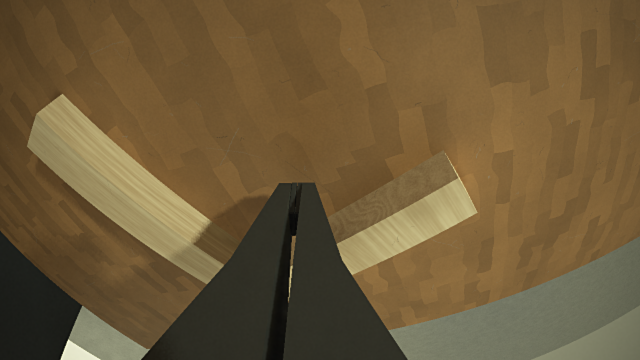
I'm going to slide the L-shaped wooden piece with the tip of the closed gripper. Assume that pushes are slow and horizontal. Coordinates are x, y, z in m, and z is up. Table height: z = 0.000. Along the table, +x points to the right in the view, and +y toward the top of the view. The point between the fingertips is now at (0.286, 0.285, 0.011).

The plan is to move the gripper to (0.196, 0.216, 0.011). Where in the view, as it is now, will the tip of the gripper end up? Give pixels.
(157, 277)

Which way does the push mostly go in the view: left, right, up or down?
left

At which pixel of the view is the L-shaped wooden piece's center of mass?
(237, 230)

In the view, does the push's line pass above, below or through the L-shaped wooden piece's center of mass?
Through it

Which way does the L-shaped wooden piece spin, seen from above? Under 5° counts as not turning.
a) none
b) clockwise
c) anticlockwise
a
